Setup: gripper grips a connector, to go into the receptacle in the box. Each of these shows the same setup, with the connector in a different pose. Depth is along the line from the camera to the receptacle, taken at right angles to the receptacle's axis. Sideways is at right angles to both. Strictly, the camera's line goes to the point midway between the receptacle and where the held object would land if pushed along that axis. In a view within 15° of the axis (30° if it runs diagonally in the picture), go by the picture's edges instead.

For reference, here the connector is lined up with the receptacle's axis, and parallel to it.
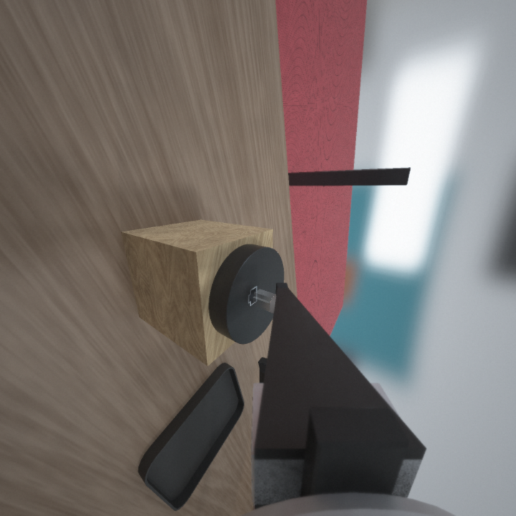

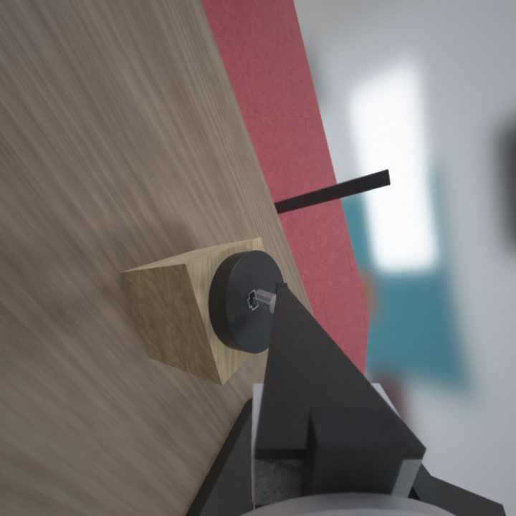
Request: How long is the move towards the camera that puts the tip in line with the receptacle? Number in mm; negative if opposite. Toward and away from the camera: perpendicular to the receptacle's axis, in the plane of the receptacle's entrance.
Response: 1
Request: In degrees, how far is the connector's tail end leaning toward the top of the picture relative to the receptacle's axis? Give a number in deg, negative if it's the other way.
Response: -15.9
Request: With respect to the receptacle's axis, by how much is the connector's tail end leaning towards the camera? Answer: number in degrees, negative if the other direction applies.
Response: -5.2
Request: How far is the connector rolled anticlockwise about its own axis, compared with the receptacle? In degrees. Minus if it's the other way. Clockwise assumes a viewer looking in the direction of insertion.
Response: 5.8
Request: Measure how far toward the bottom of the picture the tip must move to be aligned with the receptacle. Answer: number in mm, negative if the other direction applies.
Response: 2
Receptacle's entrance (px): [253, 299]

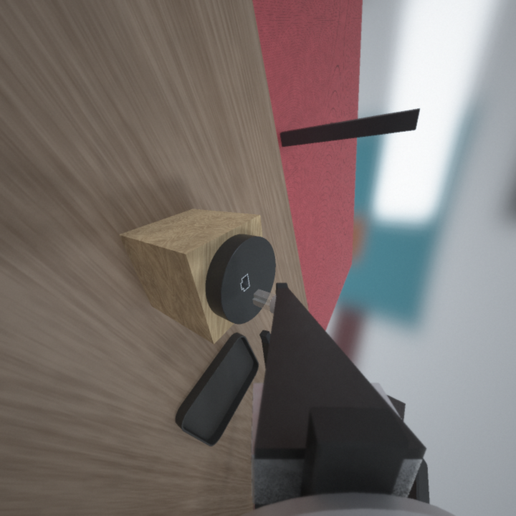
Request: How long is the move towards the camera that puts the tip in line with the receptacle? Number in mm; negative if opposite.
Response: -8
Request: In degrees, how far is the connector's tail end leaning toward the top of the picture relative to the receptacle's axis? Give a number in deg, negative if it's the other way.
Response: -0.1
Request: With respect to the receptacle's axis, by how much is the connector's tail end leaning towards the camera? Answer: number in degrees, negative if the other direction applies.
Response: 0.0
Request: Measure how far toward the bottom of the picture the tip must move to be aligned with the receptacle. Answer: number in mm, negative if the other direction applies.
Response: -8
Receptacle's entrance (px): [245, 282]

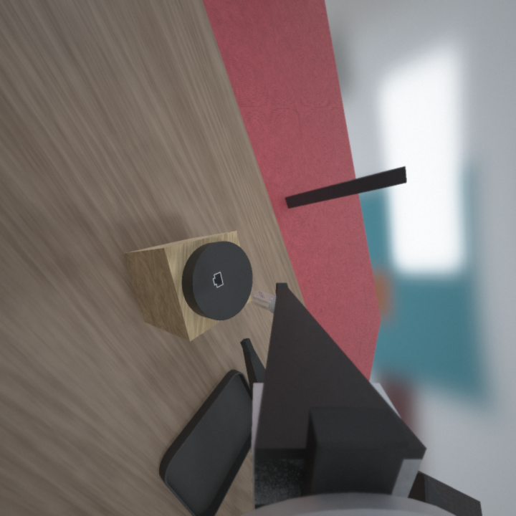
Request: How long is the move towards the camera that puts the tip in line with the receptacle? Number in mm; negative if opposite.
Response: -7
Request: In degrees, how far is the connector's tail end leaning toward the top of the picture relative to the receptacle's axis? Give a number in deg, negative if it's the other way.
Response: -11.4
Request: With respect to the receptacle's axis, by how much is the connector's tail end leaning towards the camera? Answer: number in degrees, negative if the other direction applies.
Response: -8.3
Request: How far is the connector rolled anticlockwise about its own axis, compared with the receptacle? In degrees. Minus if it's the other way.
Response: 27.9
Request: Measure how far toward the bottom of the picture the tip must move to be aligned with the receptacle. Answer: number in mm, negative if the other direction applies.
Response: -12
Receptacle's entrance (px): [218, 279]

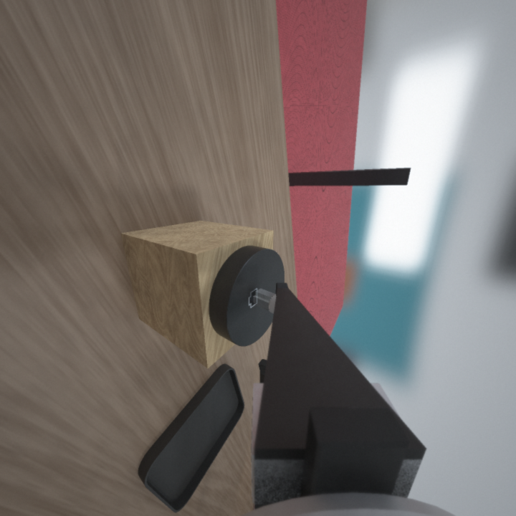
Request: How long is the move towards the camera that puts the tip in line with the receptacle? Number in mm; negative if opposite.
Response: 1
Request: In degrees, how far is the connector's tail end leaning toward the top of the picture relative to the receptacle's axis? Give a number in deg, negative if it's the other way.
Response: -2.2
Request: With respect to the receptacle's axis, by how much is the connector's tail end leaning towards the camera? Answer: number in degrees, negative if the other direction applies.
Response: 3.0
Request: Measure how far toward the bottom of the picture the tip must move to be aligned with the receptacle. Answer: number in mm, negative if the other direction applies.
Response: 2
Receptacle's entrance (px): [253, 297]

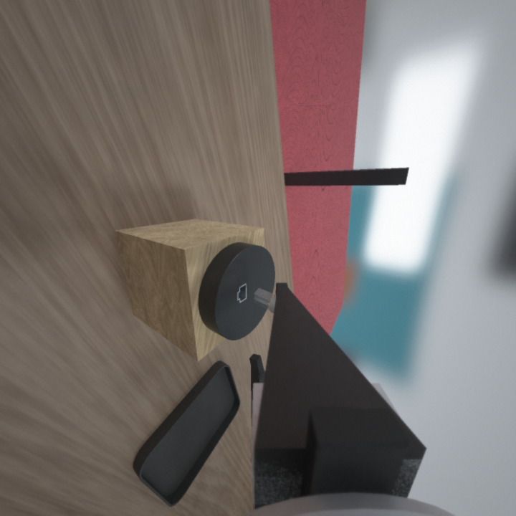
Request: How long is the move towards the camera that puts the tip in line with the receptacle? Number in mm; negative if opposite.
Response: 3
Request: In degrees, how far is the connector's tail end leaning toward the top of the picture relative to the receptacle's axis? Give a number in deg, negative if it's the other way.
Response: -3.7
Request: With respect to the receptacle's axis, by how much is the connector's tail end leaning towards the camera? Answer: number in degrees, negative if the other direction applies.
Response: 3.0
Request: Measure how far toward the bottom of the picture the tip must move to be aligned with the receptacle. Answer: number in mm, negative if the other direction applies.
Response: 2
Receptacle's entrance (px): [242, 293]

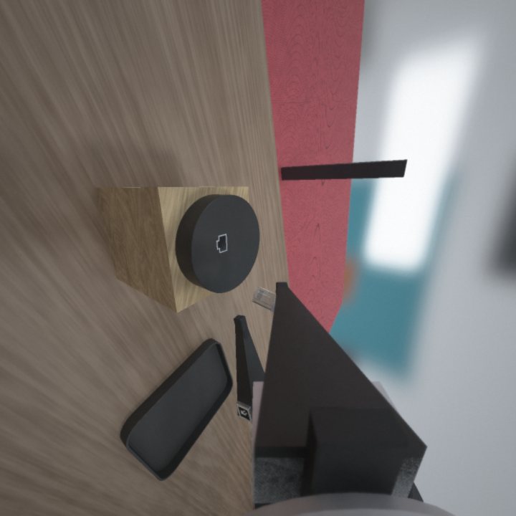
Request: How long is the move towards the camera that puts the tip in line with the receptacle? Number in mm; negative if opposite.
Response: 16
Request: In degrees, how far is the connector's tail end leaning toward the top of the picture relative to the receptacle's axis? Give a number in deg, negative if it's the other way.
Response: -7.0
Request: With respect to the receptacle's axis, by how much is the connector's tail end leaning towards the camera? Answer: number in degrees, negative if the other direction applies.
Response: -15.5
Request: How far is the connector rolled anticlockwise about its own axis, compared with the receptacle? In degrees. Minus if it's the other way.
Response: -31.5
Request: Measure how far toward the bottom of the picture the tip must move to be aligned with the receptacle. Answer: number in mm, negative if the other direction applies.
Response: -30
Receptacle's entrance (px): [222, 243]

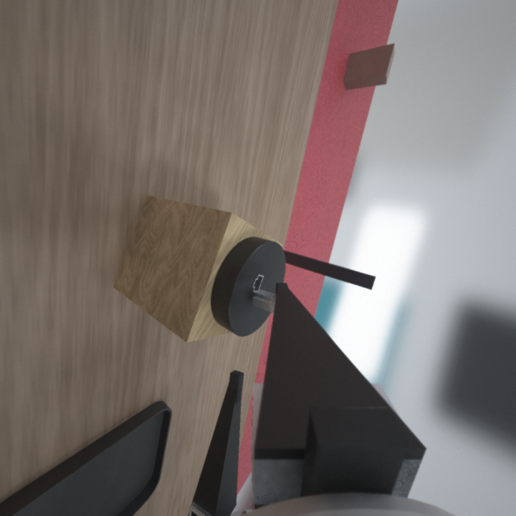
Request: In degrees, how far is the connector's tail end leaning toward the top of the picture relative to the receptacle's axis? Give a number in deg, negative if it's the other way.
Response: 3.7
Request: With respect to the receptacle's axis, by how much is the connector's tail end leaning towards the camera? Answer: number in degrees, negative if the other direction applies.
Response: 3.6
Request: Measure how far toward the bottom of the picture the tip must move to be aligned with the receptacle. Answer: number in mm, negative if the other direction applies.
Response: -10
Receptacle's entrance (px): [258, 283]
